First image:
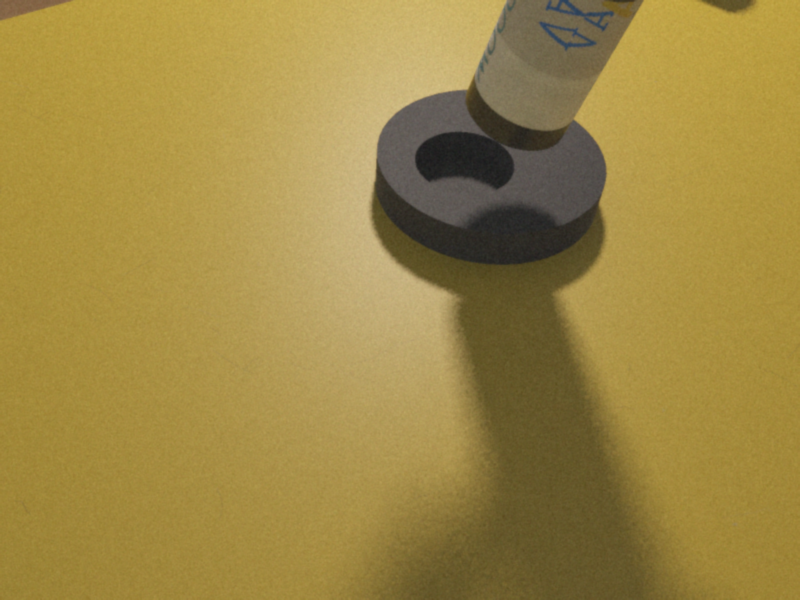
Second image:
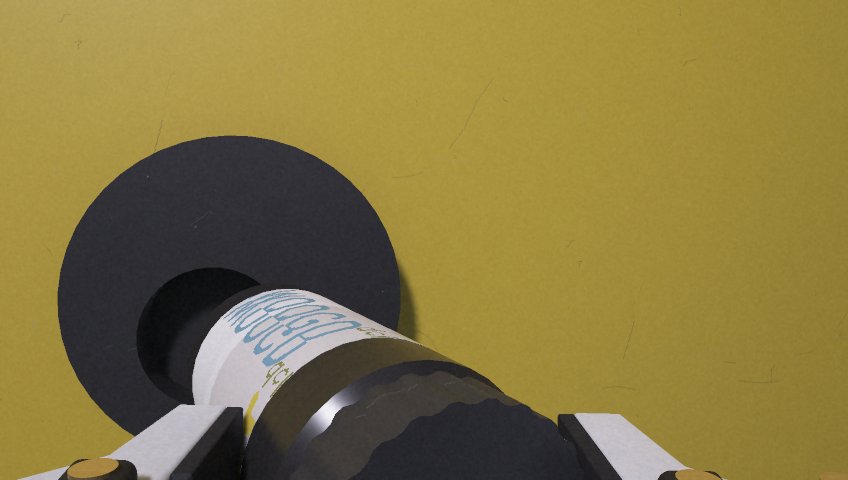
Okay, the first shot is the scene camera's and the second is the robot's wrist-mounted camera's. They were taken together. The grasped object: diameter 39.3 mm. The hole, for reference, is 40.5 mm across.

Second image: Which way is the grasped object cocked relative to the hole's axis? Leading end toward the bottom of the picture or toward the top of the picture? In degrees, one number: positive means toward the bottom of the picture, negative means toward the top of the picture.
0

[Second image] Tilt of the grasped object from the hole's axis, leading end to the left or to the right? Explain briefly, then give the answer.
Leading end at (271, 361)
50 mm back along its center line: (338, 430)
If it were straight, that would be at (266, 440)
The difference has a component of 71.6 px to the right
At about 5.96 px/mm, that's 71.6 / 5.96 = 12.0 mm
Its back end leans asin(12.0 / 50) = 14° that way, so its leading end points to the left
Final answer: Left
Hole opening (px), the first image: (464, 161)
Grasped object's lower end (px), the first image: (513, 115)
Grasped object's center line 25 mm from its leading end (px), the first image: (540, 63)
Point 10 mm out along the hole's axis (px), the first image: (467, 141)
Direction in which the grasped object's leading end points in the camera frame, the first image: [-0.27, 0.56, 0.78]
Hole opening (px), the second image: (212, 338)
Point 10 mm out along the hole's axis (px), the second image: (208, 346)
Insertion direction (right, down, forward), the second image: [-0.22, -0.07, 0.97]
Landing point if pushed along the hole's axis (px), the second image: (272, 335)
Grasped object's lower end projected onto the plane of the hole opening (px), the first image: (501, 176)
